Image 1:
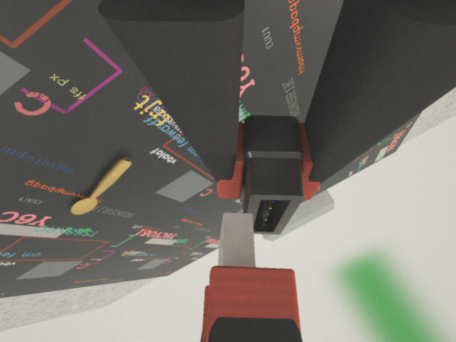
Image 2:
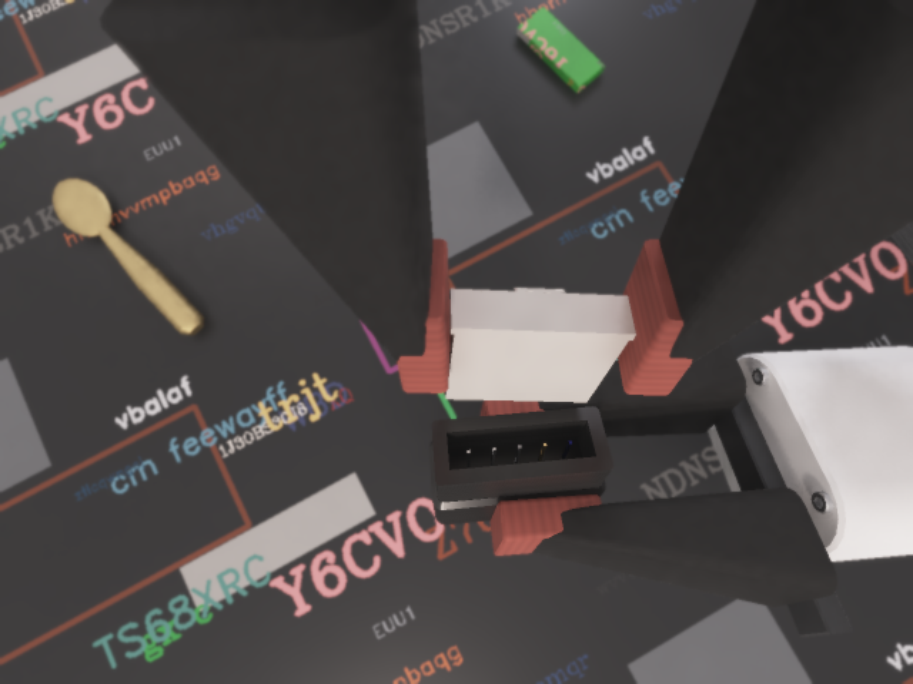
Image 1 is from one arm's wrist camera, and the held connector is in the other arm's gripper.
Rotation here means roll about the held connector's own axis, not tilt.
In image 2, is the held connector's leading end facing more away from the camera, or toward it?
Away
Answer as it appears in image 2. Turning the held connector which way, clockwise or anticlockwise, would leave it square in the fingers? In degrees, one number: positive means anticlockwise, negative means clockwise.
-2
